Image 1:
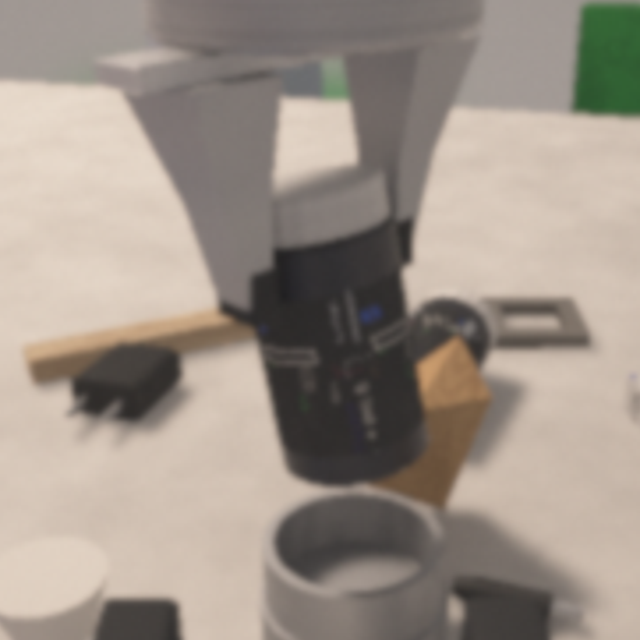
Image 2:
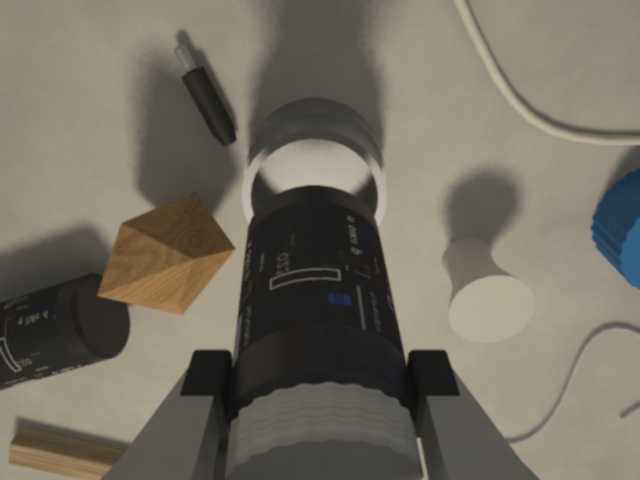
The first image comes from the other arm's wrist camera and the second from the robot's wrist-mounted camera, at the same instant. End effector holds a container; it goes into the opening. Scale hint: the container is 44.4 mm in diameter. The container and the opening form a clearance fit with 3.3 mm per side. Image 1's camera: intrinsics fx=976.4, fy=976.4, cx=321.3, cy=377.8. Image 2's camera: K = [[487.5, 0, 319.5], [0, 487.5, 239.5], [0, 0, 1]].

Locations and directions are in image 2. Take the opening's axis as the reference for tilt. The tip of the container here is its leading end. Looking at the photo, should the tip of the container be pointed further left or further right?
It should be pointed further right.
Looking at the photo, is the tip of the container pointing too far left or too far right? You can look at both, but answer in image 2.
It's pointing too far left.
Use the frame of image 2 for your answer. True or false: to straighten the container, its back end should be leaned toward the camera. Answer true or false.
true
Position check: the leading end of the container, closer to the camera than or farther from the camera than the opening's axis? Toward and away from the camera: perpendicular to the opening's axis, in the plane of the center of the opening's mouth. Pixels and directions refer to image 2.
closer
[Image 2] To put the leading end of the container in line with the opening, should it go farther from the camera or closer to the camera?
farther
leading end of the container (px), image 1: (357, 455)
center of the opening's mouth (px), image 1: (353, 538)
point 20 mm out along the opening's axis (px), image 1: (352, 485)
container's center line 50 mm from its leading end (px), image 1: (327, 298)
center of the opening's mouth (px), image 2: (314, 200)
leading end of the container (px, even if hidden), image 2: (312, 235)
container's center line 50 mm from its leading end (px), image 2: (318, 357)
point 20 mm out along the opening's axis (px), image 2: (313, 224)
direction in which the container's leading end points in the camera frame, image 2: [-0.04, -0.65, 0.76]
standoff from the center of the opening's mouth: 31.9 mm
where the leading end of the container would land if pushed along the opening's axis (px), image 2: (313, 196)
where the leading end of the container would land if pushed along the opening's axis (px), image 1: (358, 541)
